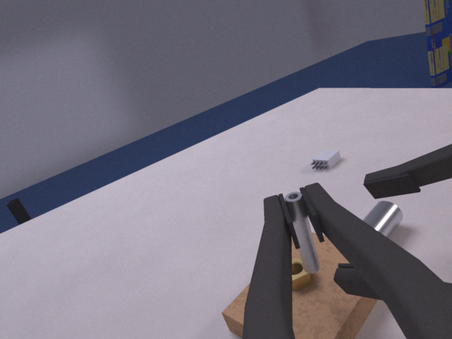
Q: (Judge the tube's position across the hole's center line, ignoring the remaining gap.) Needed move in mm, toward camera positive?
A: -22.9 mm
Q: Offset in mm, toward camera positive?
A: 22.9 mm
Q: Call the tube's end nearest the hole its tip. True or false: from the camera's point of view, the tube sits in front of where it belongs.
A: True
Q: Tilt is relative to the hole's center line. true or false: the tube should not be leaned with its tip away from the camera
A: true
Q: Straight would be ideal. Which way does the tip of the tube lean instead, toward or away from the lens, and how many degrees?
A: Away from the lens, 3°
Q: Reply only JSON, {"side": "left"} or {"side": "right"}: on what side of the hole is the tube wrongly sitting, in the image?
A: {"side": "right"}
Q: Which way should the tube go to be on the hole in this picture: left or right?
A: left
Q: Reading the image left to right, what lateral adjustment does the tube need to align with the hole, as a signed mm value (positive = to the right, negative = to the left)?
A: -10.4 mm
